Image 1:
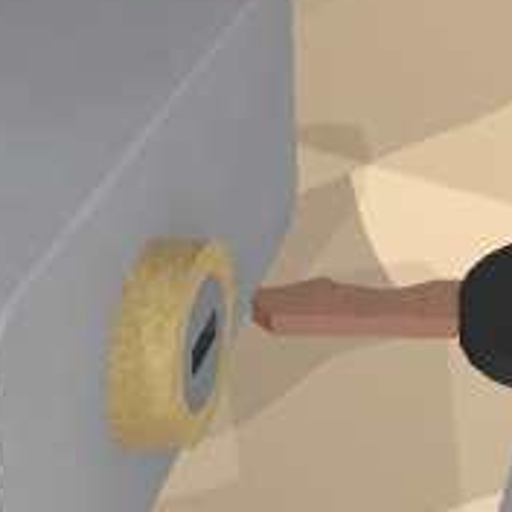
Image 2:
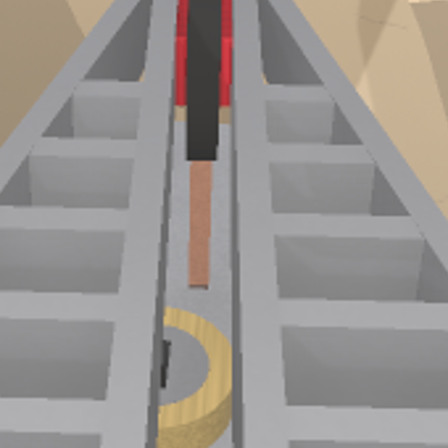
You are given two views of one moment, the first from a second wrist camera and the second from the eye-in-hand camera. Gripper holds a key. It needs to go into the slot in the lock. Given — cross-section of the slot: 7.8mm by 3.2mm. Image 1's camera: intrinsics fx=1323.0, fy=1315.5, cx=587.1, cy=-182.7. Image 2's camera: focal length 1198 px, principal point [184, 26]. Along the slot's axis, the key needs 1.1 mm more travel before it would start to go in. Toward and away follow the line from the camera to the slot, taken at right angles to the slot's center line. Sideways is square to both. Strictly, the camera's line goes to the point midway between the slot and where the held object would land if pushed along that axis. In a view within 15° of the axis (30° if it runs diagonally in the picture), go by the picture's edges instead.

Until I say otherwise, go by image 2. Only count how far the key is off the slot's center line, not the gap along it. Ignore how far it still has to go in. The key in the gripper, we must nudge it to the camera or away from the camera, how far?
To the camera, 13 mm.
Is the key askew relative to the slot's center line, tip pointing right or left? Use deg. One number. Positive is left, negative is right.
-1
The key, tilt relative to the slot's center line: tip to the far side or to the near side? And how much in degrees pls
0°
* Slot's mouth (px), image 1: [204, 342]
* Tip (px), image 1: [254, 304]
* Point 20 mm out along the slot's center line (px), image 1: [402, 349]
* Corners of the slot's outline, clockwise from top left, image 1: [215, 305], [217, 333], [192, 381], [190, 351]
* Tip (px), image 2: [198, 283]
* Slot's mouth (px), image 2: [155, 363]
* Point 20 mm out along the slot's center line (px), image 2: [157, 235]
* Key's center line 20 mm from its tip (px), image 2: [201, 158]
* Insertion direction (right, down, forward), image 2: [-0.03, 0.86, 0.50]
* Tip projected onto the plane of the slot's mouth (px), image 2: [198, 289]
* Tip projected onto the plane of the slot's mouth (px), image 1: [244, 303]
